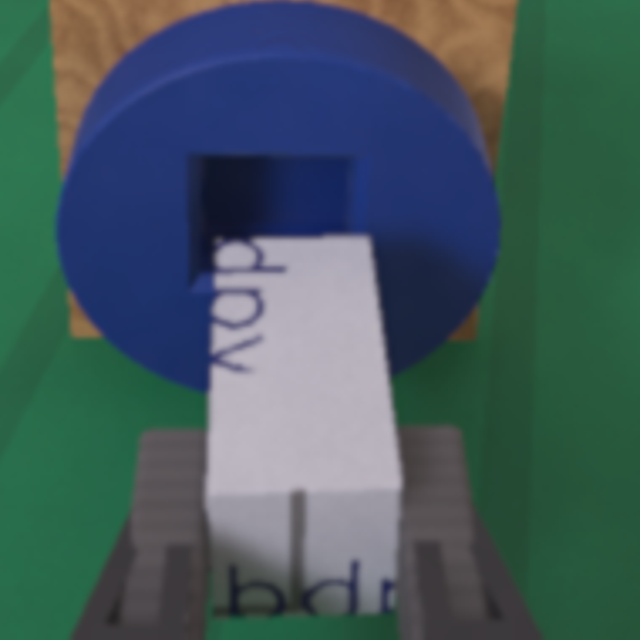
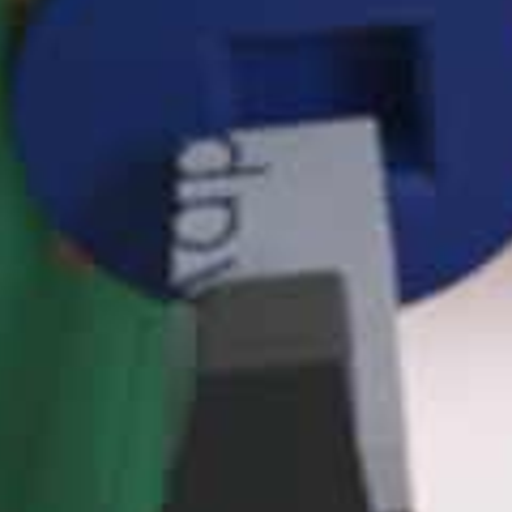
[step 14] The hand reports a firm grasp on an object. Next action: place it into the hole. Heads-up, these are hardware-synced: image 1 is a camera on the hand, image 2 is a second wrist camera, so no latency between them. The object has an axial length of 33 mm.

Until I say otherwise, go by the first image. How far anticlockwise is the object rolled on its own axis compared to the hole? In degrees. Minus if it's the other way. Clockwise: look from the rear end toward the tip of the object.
1.4

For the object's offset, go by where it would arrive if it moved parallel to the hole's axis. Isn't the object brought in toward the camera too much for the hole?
No
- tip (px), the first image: (292, 295)
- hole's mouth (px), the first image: (276, 225)
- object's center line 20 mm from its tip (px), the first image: (298, 437)
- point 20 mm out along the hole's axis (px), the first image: (276, 350)
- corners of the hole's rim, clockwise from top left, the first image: (199, 162), (356, 164), (349, 285), (200, 283)
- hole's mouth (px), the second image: (323, 119)
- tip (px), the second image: (290, 198)
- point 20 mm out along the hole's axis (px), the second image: (330, 277)
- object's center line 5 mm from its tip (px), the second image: (291, 239)
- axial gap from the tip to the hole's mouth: 0.008 m
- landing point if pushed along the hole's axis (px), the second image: (289, 138)
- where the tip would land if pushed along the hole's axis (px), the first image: (292, 248)
